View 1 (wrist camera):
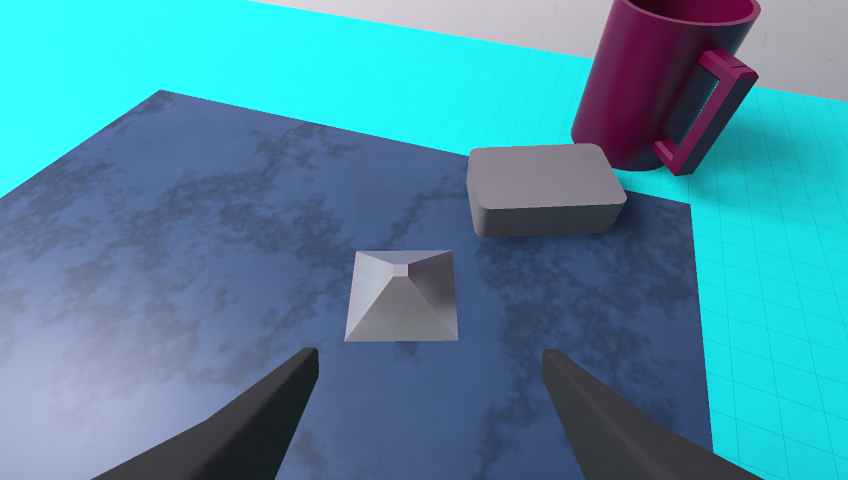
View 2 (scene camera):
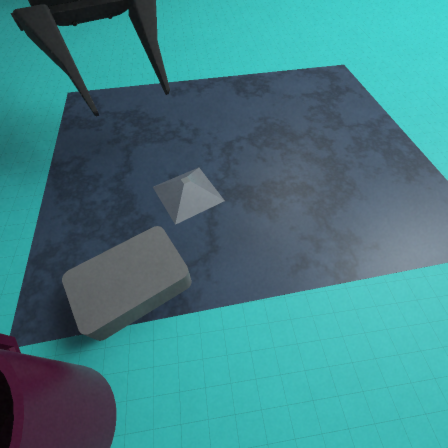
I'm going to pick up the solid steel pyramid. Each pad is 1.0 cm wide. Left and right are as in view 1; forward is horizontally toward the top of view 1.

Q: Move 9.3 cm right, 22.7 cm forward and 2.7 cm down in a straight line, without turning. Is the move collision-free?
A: No.
